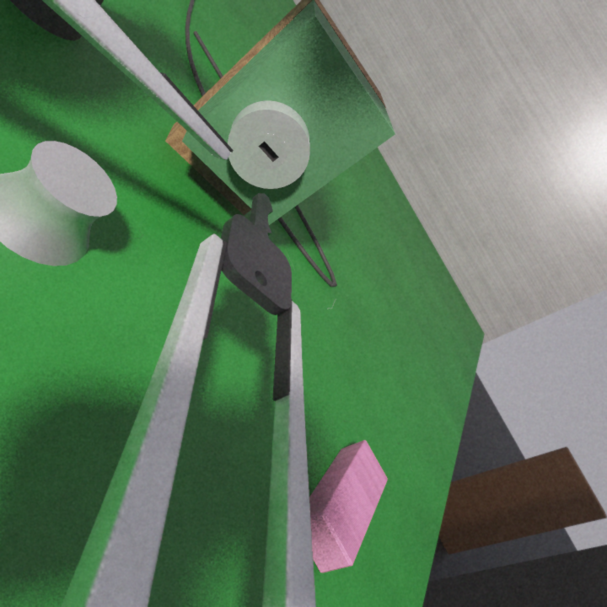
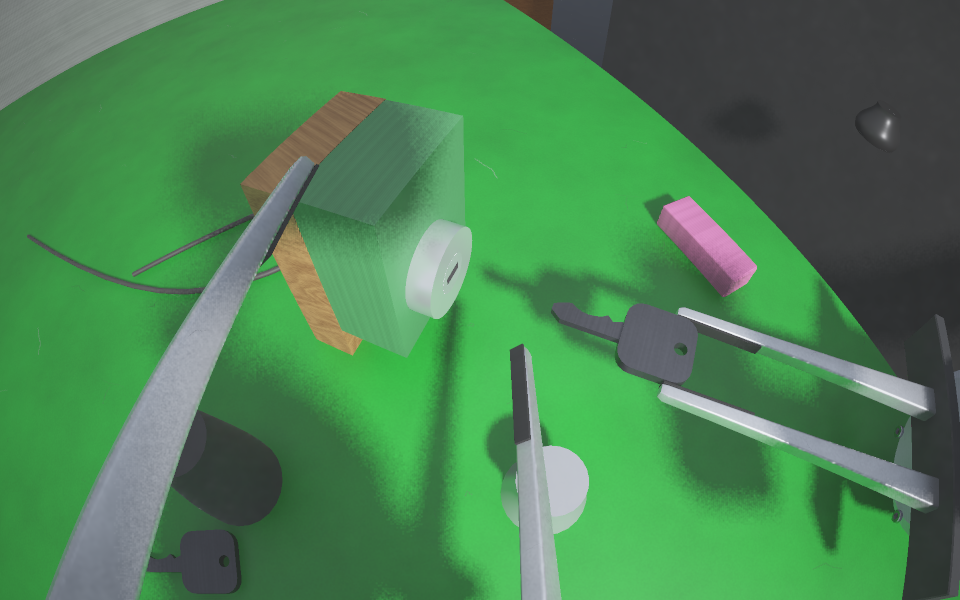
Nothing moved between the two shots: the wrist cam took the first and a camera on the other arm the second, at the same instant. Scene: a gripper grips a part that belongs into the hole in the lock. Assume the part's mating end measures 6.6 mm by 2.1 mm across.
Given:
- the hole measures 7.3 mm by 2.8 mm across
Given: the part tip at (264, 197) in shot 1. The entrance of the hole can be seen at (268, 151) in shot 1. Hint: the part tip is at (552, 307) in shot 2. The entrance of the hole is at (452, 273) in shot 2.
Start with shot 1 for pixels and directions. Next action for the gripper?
It's lined up and straight, so push it straight in.

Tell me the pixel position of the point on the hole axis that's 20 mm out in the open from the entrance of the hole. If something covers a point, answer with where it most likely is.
(265, 180)

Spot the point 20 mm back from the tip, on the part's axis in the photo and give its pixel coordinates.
(260, 238)

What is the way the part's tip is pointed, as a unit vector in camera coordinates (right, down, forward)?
[-0.02, -0.69, 0.72]

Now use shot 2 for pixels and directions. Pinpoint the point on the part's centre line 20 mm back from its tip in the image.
(621, 331)

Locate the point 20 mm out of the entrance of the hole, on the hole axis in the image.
(518, 296)

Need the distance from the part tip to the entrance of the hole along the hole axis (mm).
30.1

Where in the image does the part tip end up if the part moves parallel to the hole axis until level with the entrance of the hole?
(452, 273)

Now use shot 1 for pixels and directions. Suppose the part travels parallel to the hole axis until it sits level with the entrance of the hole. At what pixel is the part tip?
(269, 151)
